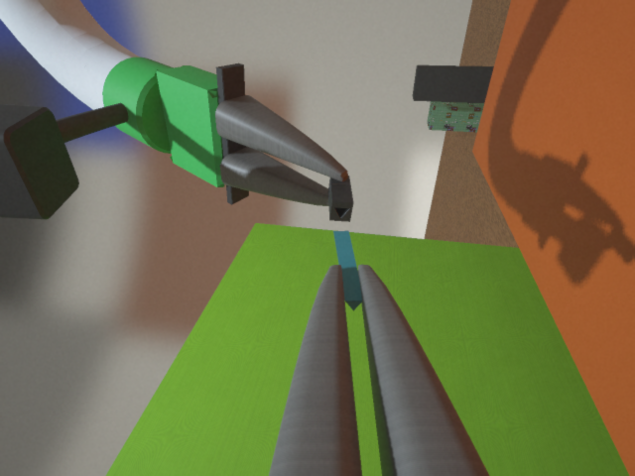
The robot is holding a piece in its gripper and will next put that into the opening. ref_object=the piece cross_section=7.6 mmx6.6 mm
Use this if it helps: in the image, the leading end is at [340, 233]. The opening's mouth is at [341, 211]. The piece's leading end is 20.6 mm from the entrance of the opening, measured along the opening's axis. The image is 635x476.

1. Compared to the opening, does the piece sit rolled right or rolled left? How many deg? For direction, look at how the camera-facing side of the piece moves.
left, 5°
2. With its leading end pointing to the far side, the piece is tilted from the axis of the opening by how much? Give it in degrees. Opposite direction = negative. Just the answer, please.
-1
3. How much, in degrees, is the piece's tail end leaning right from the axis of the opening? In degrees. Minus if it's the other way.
3
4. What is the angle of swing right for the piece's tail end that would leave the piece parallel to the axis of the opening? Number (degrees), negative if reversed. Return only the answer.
-3
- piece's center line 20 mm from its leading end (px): [346, 261]
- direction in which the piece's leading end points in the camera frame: [-0.07, -0.62, 0.78]
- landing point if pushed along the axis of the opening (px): [338, 210]
